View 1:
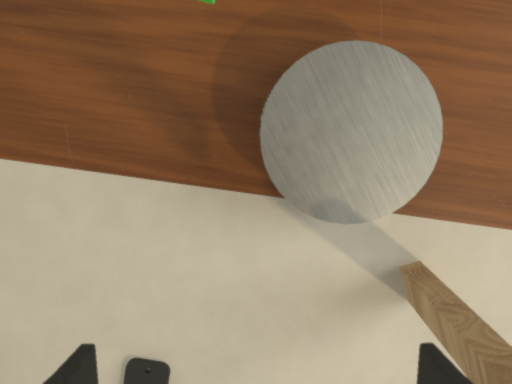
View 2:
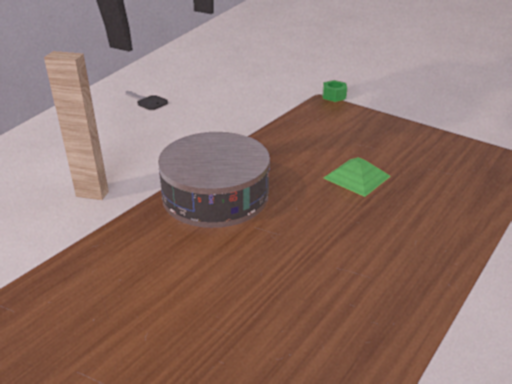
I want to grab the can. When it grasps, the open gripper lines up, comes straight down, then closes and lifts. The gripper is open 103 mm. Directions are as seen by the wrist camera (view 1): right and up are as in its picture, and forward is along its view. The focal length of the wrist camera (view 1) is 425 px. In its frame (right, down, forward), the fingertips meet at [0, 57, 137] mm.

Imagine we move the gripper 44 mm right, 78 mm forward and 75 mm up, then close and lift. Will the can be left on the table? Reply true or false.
false

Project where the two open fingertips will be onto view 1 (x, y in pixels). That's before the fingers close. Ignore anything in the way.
[242, 157] and [446, 157]

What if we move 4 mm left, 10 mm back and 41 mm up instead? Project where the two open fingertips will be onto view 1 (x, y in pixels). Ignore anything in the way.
[72, 248] and [417, 247]

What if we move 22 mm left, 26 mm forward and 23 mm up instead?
[64, 281] and [334, 280]
